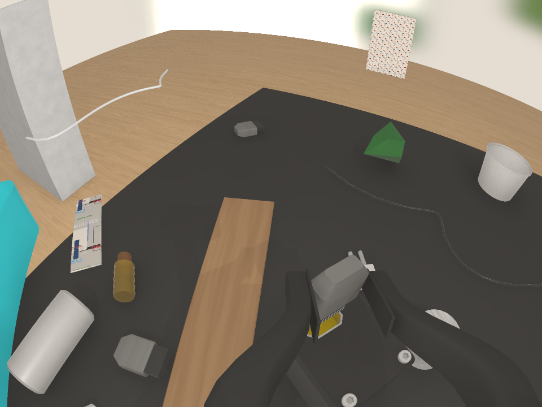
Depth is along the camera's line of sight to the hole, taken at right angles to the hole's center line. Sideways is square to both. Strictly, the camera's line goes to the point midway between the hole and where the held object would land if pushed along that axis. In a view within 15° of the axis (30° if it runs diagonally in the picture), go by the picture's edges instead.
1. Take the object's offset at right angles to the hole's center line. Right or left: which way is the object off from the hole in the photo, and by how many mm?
Left, 1.2 mm

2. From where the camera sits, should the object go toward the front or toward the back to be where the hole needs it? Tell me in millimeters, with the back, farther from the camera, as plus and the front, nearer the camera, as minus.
+1.5 mm

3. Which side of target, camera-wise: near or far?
Near.
